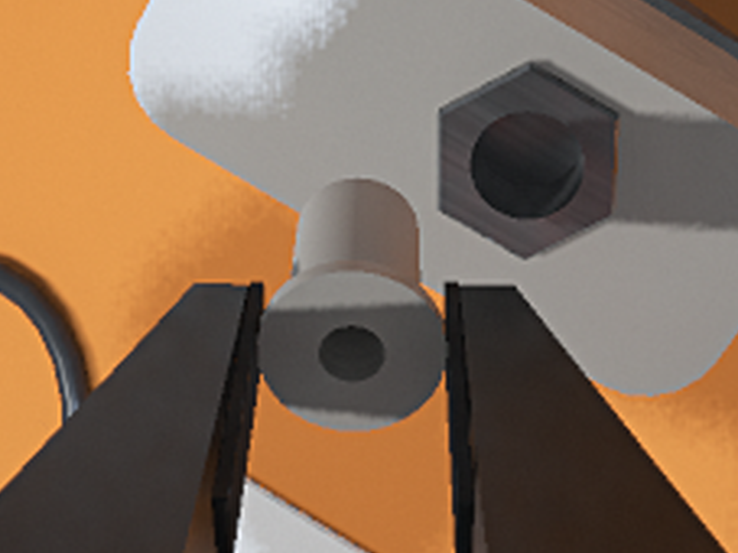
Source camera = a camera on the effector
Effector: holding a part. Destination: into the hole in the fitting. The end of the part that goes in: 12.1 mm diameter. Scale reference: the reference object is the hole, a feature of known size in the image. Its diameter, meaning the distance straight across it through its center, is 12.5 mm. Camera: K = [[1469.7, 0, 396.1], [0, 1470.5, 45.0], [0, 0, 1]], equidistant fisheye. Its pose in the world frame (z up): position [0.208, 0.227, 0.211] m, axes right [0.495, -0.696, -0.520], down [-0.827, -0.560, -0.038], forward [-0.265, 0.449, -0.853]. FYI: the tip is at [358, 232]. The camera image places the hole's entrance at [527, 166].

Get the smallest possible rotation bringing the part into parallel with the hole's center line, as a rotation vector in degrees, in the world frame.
[-9, 2, 1]

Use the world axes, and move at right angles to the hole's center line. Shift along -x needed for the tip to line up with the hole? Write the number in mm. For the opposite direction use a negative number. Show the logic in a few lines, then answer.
Move right ≈ 15.5 mm, along [0.31, -0.83, -0.47]
Move to the far side ≈ -4.8 mm, along [-0.95, -0.27, -0.15]
x: 15.5 × 0.31 + -4.8 × -0.95 = 9.4 mm
Answer: -9.4

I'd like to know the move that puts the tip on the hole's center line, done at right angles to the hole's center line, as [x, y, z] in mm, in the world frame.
[9.4, -11.6, -6.5]

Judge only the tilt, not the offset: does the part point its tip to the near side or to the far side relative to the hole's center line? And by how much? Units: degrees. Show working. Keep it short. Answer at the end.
If it were straight, the part would be seen about 23° from end-on
It's seen about 28° from end-on
Its tail end leans 28 - 23 = 5° to the far side, so its tip points to the near side
Answer: near side, 5°

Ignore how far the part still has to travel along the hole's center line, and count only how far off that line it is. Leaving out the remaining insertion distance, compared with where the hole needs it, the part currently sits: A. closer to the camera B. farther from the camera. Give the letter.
B

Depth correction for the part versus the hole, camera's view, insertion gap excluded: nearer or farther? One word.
nearer

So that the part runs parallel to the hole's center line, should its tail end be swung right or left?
left

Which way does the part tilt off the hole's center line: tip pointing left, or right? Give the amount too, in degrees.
left, 7°

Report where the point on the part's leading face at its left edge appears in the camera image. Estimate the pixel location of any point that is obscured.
[298, 222]

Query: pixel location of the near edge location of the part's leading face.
[369, 179]

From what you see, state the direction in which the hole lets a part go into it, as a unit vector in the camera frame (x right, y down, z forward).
[0.11, -0.24, 0.96]

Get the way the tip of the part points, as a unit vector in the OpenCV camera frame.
[0.00, -0.35, 0.94]

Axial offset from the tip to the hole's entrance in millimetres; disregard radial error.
17.8 mm

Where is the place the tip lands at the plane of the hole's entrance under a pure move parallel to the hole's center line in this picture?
[380, 174]

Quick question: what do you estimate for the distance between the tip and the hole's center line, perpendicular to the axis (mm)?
16.3 mm
